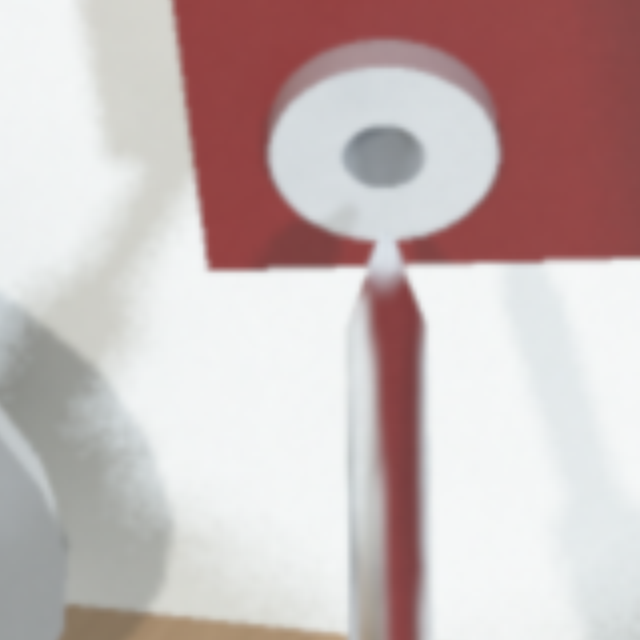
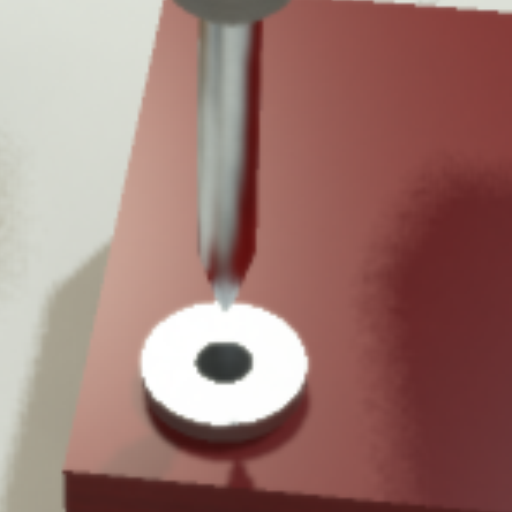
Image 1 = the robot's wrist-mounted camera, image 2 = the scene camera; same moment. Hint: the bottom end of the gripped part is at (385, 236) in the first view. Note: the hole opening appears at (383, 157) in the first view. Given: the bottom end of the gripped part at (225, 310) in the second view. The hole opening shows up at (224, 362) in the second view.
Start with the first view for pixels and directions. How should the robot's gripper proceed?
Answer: It's lined up and straight, so slide it straight in.
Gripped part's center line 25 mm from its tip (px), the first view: (390, 553)
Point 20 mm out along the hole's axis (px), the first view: (387, 397)
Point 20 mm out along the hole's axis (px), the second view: (226, 202)
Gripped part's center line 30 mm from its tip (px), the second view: (230, 51)
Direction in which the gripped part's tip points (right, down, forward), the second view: [-0.01, 0.72, 0.69]
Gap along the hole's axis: 6.8 mm
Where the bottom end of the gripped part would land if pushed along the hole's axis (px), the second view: (224, 362)
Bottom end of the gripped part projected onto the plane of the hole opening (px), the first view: (384, 157)
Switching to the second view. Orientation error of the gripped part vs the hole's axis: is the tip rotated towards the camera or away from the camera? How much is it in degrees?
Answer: 0°
